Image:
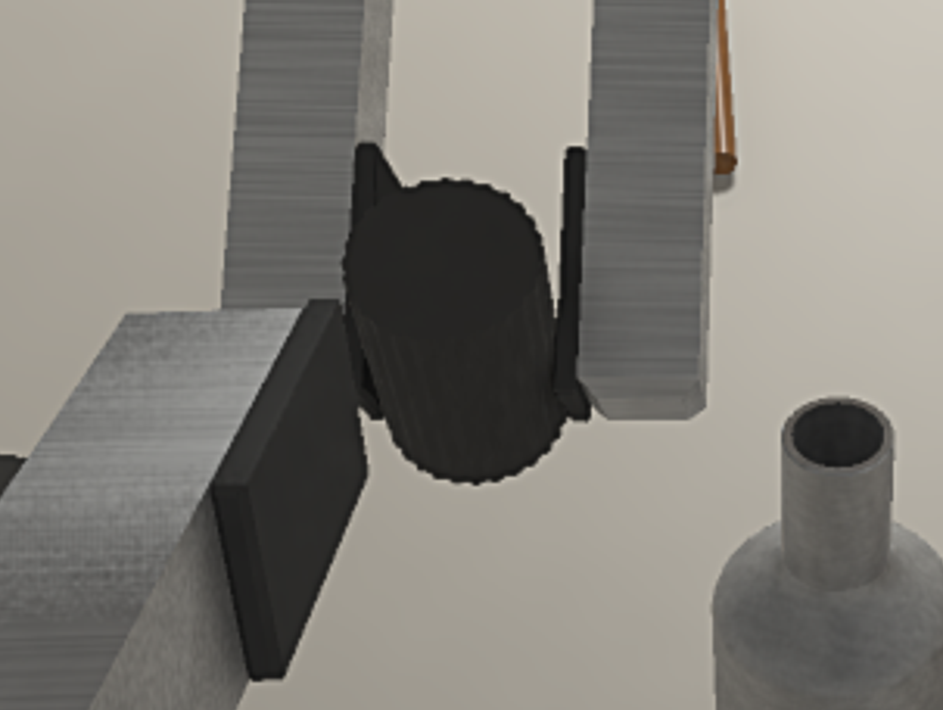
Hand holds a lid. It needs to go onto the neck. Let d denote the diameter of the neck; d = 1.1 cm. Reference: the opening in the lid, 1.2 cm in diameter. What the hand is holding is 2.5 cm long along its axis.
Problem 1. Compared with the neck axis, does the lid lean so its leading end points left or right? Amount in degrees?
2 deg right
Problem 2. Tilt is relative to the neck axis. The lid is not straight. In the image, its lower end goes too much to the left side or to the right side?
right
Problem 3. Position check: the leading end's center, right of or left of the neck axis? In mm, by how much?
33.6 mm left
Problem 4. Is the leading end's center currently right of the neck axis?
No
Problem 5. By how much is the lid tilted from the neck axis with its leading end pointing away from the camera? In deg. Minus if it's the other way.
15
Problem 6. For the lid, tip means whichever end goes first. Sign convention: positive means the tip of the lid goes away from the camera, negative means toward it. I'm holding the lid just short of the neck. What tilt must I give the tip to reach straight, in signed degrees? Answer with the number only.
-15
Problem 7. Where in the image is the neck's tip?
(837, 434)
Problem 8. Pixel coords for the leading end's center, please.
(478, 406)
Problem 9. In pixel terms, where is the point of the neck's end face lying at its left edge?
(781, 438)
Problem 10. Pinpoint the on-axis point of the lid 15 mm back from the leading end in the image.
(458, 320)
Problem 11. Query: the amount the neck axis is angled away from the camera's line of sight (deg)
45
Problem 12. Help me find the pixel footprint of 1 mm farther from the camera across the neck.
7.3
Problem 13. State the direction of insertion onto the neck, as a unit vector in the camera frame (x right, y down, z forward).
[-0.07, 0.74, 0.67]
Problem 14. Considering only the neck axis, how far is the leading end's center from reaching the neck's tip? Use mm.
3.3 mm
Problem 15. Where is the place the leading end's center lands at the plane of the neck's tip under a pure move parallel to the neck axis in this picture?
(481, 431)
